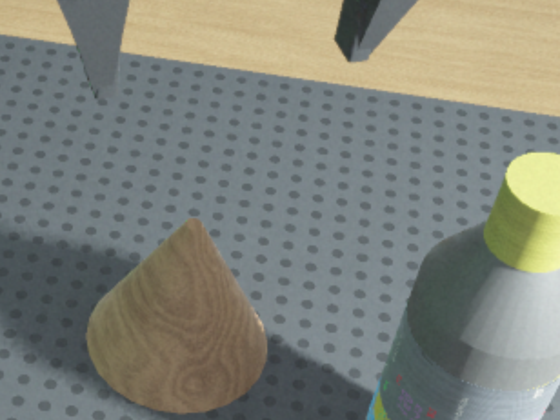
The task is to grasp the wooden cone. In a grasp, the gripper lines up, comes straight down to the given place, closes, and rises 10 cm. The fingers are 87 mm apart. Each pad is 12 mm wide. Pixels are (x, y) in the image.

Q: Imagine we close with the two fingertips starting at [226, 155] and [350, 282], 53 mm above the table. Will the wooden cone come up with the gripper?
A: No.
